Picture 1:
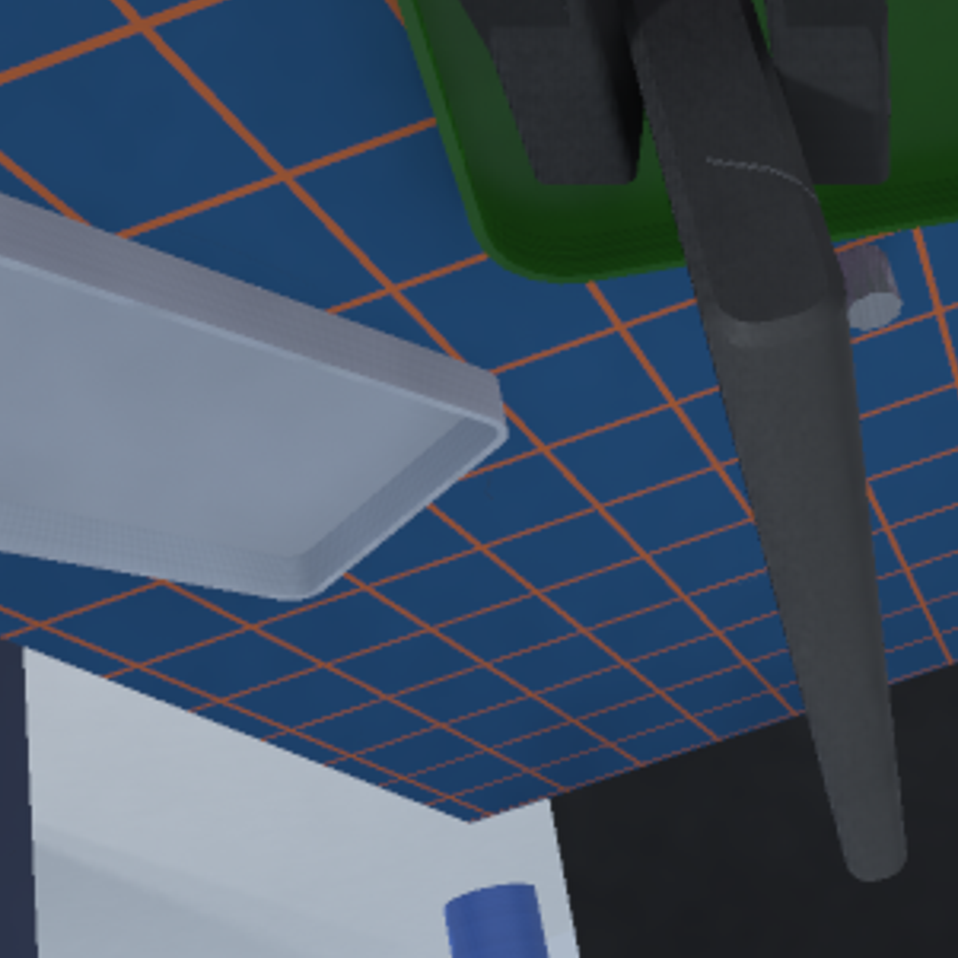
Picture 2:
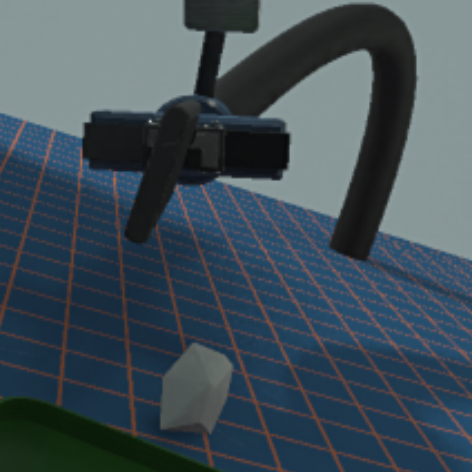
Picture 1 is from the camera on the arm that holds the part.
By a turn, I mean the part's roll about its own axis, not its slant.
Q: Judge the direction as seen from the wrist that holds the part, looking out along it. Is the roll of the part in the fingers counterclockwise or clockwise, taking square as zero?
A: Counterclockwise
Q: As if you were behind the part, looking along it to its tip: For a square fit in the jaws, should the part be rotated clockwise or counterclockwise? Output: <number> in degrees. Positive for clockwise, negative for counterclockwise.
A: 16
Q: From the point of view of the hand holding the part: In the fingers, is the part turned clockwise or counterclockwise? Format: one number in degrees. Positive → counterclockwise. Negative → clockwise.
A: 16
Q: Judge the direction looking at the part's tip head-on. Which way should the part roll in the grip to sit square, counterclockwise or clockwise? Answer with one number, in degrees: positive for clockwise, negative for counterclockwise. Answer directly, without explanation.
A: -16
